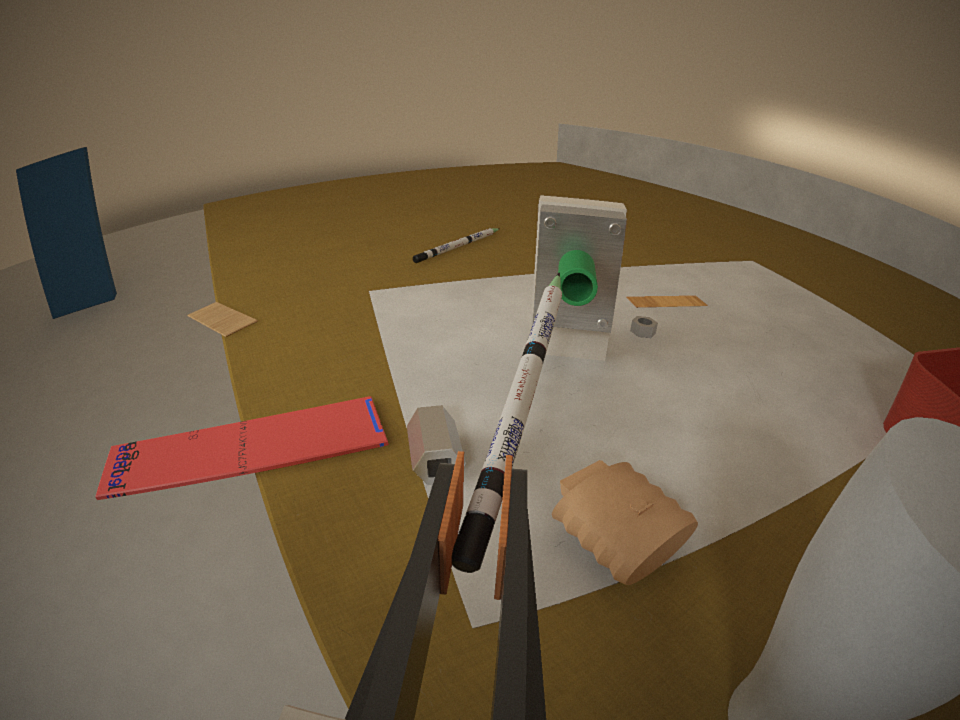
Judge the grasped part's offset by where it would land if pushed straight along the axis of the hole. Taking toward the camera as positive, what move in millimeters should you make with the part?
-8.4 mm
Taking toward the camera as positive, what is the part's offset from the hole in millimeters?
8.4 mm
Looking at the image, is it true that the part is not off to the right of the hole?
Yes
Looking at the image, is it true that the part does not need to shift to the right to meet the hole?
No
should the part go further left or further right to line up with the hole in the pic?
further right
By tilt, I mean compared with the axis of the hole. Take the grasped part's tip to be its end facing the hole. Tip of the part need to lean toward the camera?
No
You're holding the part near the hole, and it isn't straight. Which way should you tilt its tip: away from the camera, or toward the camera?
away
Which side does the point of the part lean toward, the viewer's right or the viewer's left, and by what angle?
The viewer's right, 7°
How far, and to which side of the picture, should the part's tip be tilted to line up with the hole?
7° to the left
